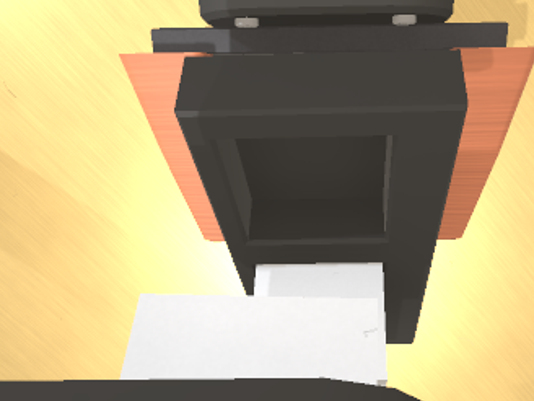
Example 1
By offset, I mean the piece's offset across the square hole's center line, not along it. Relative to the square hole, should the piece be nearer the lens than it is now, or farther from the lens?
Farther

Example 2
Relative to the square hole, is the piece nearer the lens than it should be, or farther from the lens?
Nearer

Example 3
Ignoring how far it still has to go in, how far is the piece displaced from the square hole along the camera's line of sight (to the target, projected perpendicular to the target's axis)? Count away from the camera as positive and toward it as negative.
-10.1 mm

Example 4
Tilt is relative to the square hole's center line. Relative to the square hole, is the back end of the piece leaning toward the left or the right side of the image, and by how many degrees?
Toward the left side, 2 degrees

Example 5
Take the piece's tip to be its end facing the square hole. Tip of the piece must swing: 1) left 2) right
1

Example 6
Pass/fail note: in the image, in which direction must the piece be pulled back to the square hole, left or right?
Right
